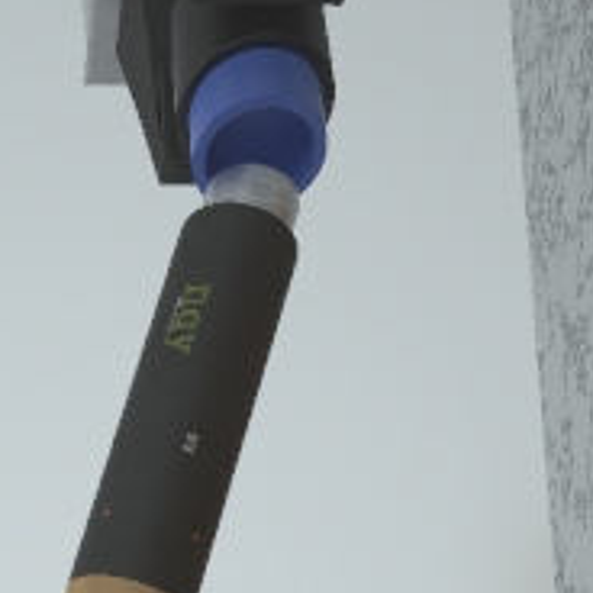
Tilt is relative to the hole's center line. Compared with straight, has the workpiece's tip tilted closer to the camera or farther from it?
Closer to the camera.
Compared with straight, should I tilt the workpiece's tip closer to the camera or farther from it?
Farther from the camera.
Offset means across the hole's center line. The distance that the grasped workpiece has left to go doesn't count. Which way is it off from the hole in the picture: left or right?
Left
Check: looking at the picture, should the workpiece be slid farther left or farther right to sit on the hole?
Farther right
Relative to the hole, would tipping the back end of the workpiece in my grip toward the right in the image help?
Yes
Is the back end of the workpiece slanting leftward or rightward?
It slants leftward.
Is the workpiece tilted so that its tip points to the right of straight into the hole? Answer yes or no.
yes
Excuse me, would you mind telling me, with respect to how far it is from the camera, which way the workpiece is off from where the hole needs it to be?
Too far from the camera
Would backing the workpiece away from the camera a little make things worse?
Yes
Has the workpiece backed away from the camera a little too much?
Yes
